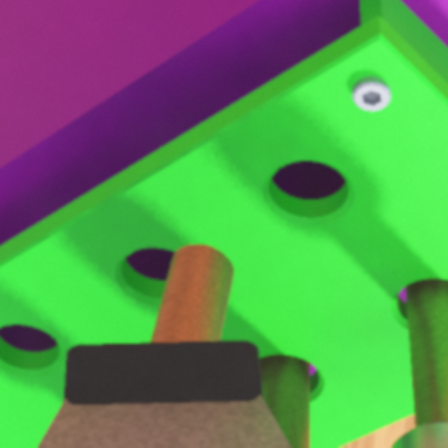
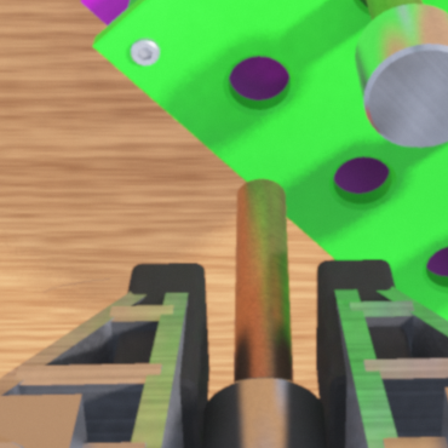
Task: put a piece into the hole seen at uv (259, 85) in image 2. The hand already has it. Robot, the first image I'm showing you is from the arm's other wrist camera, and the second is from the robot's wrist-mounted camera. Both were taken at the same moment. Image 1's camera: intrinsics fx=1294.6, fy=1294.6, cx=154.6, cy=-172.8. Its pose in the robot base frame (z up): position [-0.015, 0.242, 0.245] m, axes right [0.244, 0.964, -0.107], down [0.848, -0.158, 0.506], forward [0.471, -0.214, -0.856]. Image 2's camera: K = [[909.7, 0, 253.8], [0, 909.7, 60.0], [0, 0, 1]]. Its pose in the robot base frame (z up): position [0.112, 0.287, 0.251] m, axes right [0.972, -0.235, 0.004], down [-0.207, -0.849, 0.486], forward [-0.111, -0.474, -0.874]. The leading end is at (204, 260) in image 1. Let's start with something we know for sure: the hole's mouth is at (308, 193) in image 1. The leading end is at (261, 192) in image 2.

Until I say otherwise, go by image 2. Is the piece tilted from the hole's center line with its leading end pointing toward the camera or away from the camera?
toward

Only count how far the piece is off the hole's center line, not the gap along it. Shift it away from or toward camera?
Toward

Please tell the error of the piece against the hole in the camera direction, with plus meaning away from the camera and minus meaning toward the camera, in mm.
+11 mm

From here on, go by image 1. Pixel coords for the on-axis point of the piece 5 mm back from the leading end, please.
(196, 296)

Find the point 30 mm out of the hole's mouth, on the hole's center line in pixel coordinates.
(306, 425)

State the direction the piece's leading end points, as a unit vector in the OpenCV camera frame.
[0.22, -0.50, 0.84]

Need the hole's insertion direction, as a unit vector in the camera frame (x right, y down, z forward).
[0.11, -0.51, 0.86]

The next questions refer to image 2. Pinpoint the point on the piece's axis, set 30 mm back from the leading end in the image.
(263, 372)

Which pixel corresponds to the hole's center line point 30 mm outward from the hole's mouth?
(261, 214)

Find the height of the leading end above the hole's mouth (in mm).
11 mm

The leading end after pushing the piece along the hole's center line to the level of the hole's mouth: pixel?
(260, 148)

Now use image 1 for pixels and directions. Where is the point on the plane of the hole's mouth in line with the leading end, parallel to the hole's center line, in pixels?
(211, 187)

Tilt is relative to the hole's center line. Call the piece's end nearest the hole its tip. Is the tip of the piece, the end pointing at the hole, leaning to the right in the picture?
Yes
